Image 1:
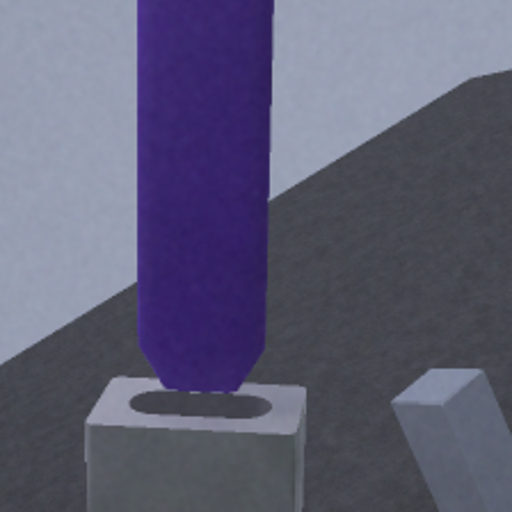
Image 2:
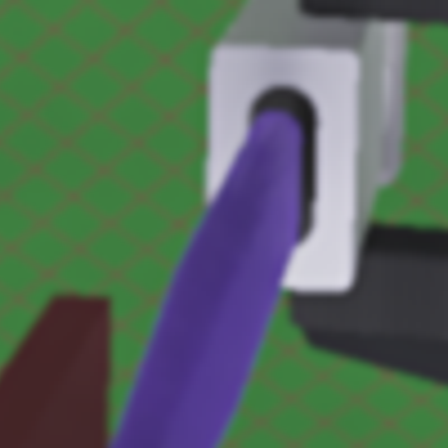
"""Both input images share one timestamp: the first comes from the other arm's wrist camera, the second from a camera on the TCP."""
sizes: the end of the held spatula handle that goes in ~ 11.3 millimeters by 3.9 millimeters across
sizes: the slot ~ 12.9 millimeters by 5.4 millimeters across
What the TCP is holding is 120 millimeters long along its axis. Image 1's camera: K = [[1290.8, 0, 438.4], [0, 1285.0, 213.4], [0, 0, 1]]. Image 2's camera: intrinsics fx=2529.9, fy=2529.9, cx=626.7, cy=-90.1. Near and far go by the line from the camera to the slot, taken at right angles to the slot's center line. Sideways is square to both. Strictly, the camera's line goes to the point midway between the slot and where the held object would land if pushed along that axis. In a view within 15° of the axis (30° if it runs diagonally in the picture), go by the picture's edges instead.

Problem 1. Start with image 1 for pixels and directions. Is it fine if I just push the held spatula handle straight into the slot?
Yes. It's lined up and straight, so guide it straight in.
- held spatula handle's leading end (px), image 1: (201, 386)
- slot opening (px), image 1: (200, 404)
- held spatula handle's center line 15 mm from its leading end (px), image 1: (203, 227)
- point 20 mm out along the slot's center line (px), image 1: (203, 191)
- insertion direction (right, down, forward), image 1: [-0.06, 0.96, 0.26]
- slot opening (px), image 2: (281, 168)
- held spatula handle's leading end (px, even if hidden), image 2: (279, 173)
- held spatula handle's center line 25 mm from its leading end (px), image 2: (237, 269)
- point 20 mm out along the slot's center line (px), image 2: (249, 240)
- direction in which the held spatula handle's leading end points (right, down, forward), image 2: [-0.03, -0.14, 0.99]
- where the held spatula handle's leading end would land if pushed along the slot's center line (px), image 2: (281, 168)
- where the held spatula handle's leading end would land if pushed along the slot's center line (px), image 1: (201, 404)
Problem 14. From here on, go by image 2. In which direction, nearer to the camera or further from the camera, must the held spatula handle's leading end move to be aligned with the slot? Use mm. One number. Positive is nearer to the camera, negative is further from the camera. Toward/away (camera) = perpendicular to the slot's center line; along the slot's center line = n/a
0
